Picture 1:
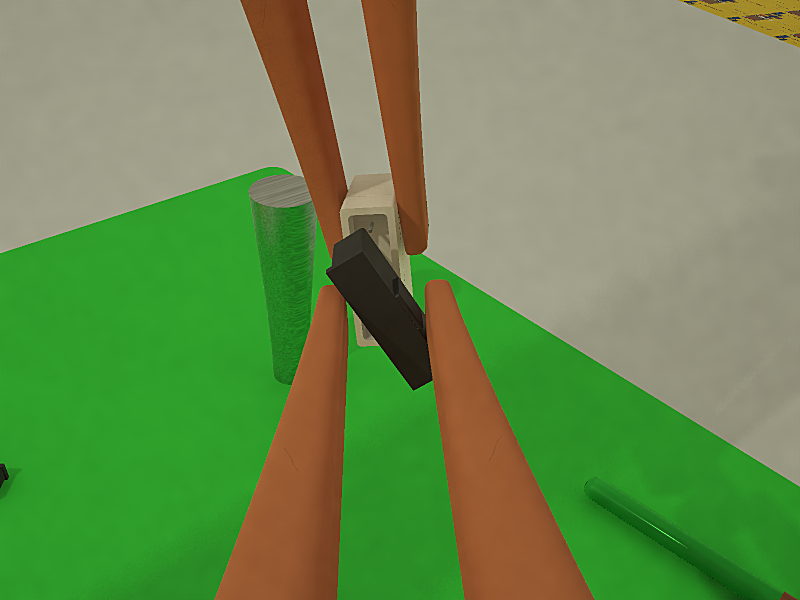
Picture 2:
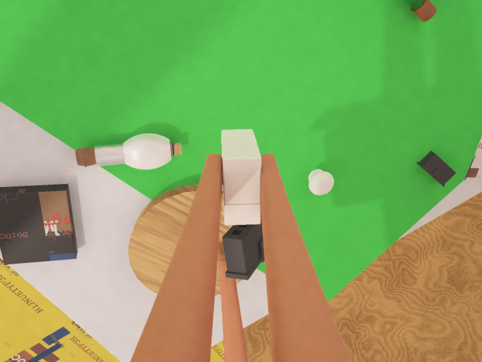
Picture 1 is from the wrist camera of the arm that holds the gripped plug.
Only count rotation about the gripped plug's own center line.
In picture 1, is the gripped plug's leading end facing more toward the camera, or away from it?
Away

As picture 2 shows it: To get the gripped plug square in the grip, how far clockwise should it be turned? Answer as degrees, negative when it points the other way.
-30.0

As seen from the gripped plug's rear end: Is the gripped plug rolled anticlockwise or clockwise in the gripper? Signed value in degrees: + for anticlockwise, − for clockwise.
30.0

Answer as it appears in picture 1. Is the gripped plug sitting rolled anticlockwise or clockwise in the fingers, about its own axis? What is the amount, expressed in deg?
30.0 degrees anticlockwise

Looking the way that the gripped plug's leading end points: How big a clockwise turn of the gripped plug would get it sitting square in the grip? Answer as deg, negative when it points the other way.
30.0
